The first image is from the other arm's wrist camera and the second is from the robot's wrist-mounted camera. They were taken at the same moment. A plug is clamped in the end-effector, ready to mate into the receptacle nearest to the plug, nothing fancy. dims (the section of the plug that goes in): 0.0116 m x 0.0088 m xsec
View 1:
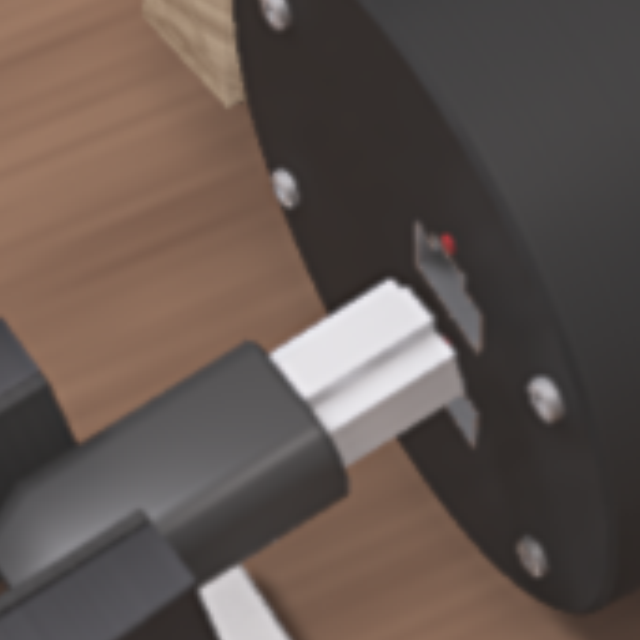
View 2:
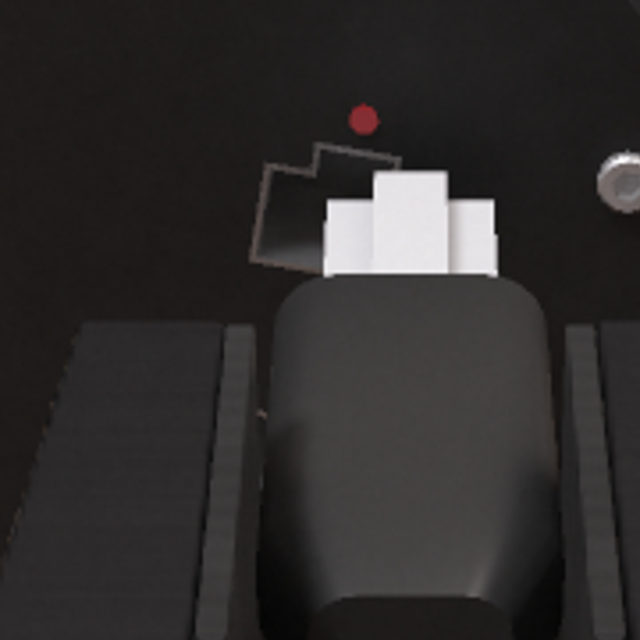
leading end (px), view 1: [429, 334]
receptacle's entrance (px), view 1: [448, 289]
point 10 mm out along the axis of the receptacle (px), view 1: [362, 332]
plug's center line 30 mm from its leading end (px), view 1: [173, 495]
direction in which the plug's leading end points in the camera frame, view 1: [0.83, -0.53, 0.16]
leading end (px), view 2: [410, 240]
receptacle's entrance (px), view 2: [344, 227]
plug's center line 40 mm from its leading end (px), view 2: [410, 569]
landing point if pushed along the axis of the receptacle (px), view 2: [412, 213]
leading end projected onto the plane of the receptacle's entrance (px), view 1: [472, 313]
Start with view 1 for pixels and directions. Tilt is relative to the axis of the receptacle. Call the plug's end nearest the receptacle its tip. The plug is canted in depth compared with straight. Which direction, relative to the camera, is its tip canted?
Toward the camera
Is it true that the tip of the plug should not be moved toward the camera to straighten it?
Yes
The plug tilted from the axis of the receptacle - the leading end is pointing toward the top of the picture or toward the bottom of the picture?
up
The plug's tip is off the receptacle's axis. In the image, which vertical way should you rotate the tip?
Down
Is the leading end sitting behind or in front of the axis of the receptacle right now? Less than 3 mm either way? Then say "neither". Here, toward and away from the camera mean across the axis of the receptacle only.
in front
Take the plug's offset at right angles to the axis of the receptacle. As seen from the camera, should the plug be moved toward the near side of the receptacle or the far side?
far
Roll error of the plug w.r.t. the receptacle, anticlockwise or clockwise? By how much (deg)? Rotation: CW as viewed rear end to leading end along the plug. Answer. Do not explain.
anticlockwise, 10 degrees
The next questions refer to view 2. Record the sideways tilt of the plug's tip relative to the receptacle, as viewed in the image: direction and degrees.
Left, 3°
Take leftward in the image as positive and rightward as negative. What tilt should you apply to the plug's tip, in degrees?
-3°
